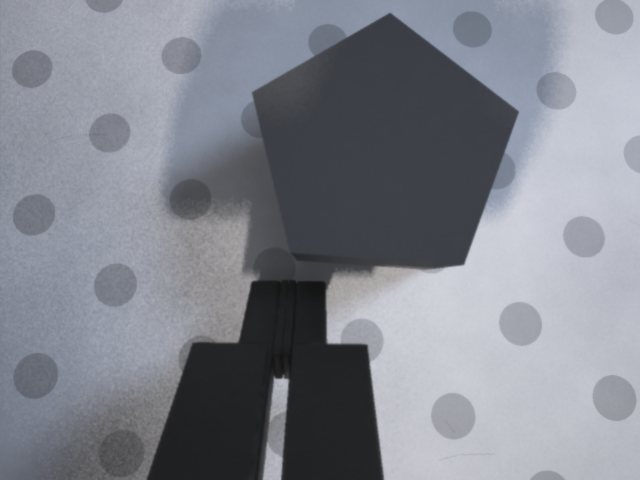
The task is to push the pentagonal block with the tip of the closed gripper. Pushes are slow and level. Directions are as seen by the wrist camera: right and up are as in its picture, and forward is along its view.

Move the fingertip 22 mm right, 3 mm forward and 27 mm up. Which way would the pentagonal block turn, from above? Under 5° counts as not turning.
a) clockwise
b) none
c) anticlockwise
b
